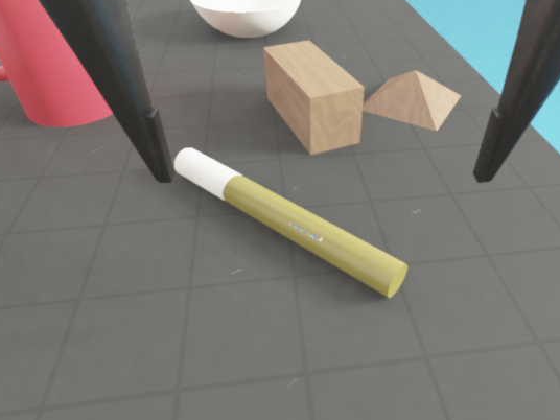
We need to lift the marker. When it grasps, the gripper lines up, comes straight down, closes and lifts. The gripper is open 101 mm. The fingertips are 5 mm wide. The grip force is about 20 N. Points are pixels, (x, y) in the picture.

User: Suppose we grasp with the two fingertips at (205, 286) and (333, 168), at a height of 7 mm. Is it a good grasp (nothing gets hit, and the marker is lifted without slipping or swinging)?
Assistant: Yes
